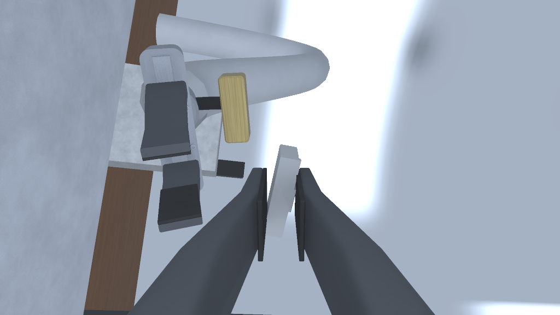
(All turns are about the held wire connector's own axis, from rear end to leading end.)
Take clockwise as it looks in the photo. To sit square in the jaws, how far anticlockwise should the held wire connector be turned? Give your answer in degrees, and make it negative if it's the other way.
12
